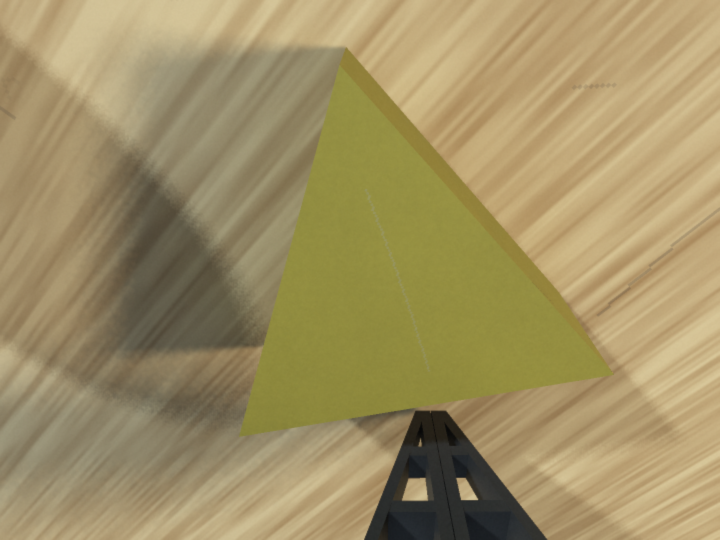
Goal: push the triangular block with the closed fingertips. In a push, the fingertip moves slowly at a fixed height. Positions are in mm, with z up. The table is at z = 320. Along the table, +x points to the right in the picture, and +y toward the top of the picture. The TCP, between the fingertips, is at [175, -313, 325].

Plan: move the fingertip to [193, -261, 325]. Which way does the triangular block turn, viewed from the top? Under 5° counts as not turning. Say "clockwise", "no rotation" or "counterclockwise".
counterclockwise
